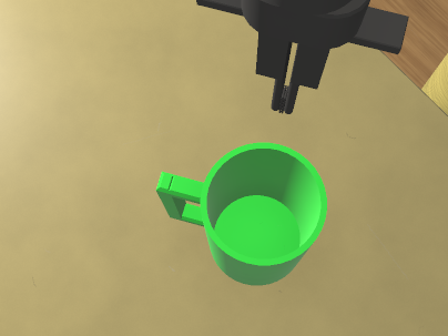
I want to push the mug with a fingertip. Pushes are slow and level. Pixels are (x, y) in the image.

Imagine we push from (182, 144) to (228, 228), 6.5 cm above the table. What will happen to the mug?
It slides, and turns counterclockwise by about 30° (seen from above).

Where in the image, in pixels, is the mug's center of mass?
(249, 222)
